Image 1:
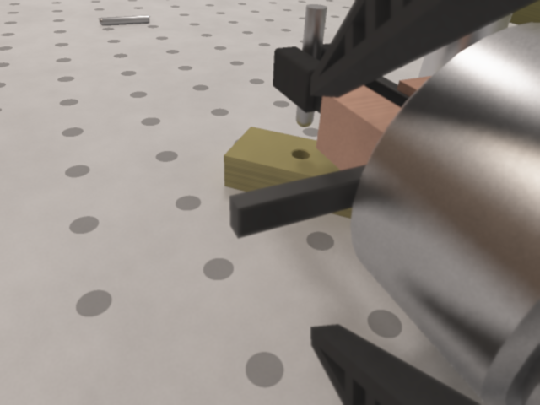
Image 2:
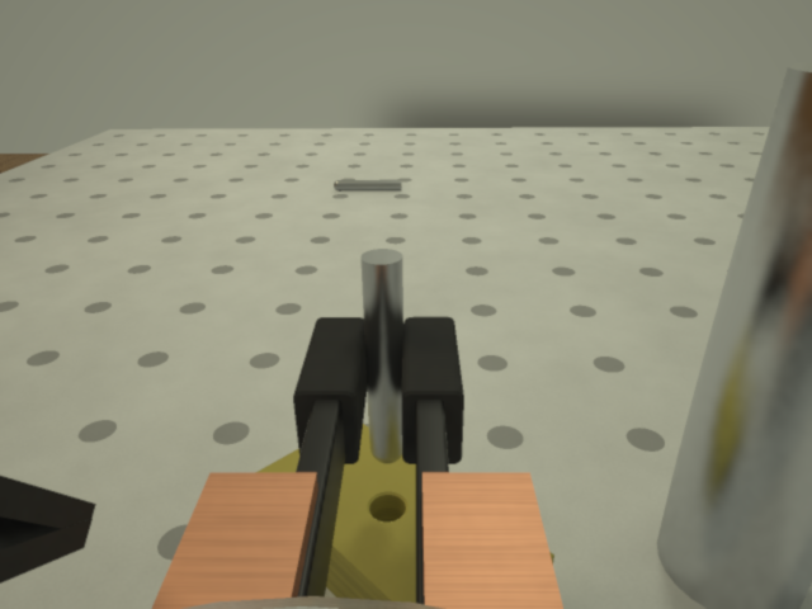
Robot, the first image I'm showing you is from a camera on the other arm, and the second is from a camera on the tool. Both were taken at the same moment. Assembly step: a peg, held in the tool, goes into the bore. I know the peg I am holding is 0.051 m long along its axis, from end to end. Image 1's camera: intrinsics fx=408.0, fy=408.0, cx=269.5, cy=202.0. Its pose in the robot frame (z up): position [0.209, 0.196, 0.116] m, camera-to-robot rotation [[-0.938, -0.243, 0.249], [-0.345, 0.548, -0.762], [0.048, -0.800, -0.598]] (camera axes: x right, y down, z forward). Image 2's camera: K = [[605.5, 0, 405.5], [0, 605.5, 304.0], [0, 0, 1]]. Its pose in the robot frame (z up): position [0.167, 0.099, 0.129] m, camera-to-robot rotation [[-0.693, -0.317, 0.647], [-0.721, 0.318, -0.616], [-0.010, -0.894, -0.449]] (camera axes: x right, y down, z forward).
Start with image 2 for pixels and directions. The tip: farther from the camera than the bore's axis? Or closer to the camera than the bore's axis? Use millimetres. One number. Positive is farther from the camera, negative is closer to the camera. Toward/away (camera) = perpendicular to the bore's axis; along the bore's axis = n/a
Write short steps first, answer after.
Image 2: tip at (387, 459), bore at (387, 506)
Image 1: tip at (303, 126), bore at (301, 153)
Let g be the gap along the axis, d the offset away from image 2's camera, and s the offset to the right in image 2
s ≈ 0.4 mm
In image 2 it looks 10.6 mm out along the axis: 0.71 g + 0.71 d = 10.6
In image 1 it looks -0.1 mm across the axis (right is positive): -0.58 d + 0.82 s = -0.1
Solving: g = 14.2 mm, d = 0.7 mm
Answer: 0.7
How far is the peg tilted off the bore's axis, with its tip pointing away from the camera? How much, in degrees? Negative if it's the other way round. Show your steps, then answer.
If it were straight, the peg would be seen about 49° from end-on
It's seen about 49° from end-on
Its top leans 49 - 49 = 0°
Answer: 0
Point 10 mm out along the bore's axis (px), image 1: (303, 135)
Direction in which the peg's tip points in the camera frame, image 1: [-0.05, 0.80, 0.60]
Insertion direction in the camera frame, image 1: [-0.05, 0.80, 0.60]
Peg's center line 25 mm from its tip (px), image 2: (385, 369)
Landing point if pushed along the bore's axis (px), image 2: (389, 504)
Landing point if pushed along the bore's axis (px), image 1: (301, 153)
